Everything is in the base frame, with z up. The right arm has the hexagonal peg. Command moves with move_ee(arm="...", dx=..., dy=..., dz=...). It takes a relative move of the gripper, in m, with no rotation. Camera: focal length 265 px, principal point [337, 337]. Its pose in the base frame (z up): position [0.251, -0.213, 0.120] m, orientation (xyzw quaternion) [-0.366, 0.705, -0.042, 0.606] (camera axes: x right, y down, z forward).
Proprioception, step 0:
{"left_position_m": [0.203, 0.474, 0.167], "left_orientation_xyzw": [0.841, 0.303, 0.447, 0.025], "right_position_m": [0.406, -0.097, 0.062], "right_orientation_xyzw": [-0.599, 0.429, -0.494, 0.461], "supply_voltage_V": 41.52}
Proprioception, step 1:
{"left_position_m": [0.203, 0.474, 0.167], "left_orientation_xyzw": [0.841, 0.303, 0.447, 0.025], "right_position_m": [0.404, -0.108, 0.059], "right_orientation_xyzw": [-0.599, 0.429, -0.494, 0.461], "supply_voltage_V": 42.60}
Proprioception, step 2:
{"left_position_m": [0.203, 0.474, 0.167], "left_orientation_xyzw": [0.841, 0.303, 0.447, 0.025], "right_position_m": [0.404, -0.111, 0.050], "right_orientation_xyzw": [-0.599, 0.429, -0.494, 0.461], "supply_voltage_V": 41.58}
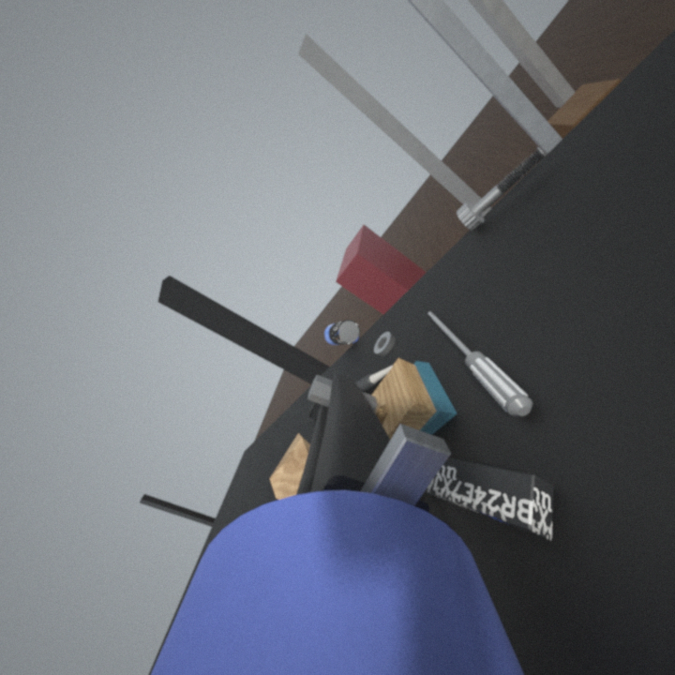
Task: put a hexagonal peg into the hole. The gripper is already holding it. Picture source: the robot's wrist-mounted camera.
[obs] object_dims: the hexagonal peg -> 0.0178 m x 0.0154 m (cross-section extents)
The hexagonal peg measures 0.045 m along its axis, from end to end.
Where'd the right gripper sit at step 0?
[0.406, -0.097, 0.062]
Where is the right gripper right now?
[0.404, -0.111, 0.050]
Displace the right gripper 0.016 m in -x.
move_ee(arm="right", dx=-0.016, dy=0.000, dz=0.000)
